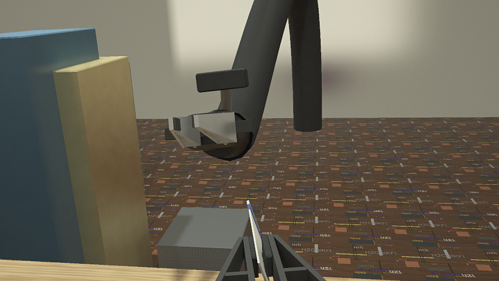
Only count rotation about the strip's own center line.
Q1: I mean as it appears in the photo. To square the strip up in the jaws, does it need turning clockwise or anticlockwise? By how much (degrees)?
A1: Clockwise, 16 deg
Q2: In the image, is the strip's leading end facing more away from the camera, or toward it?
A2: Away
